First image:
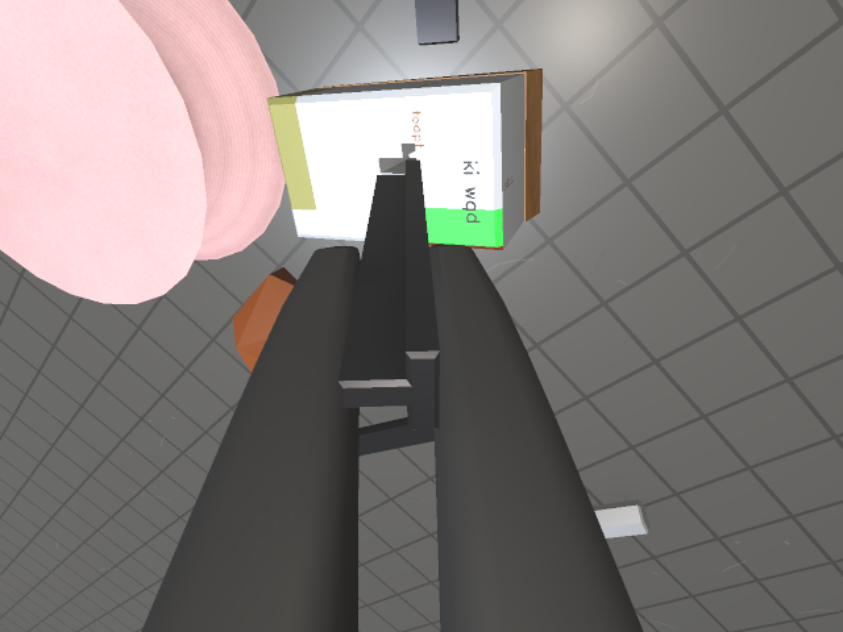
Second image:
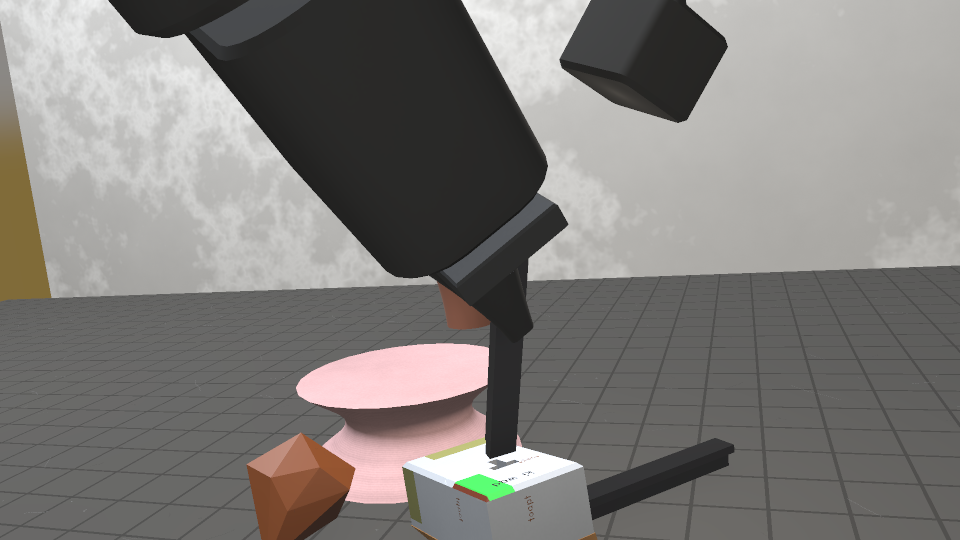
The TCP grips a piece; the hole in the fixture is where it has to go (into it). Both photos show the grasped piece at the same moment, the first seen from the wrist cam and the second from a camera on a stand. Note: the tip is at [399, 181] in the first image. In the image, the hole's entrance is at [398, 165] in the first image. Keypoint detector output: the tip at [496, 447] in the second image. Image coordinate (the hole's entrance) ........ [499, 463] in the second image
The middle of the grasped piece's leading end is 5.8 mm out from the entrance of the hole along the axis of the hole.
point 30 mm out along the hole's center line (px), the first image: [320, 207]
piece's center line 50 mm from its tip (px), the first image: [393, 296]
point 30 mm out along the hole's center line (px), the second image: [483, 366]
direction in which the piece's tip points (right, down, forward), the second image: [-0.03, 0.91, 0.42]
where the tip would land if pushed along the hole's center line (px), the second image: [499, 466]
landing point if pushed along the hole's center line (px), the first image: [410, 174]

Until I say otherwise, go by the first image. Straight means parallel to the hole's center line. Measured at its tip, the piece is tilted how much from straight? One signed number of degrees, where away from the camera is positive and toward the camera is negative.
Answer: +22°

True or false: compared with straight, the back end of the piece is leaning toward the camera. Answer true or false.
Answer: true

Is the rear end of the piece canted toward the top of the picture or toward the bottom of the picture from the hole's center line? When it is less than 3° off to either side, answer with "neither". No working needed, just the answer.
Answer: down

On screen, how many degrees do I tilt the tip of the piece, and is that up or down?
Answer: 12°, down

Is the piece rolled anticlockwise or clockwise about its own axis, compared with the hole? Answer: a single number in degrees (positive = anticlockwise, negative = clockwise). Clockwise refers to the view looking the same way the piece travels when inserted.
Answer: -5

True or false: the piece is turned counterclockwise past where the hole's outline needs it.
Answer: False

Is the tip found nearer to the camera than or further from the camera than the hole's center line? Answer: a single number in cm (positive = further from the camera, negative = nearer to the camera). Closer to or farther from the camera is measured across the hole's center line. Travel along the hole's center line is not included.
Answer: -0.2

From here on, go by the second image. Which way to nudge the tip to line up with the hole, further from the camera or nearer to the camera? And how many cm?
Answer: further, 0.3 cm

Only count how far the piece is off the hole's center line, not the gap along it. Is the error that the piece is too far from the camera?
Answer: No
